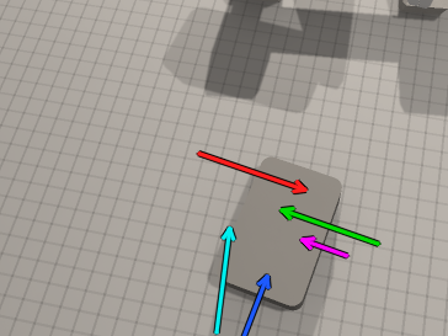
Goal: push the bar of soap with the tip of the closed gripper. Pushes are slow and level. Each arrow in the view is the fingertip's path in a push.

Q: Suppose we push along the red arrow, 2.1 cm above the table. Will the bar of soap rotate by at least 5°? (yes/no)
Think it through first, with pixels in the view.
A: The push goes from (199, 153) to (304, 189).
In the view, it goes mostly right.
The center of mass is at (282, 232).
The push's line passes above the center of mass.
Pushing right, above the center of mass, turns it clockwise.
Answer: yes
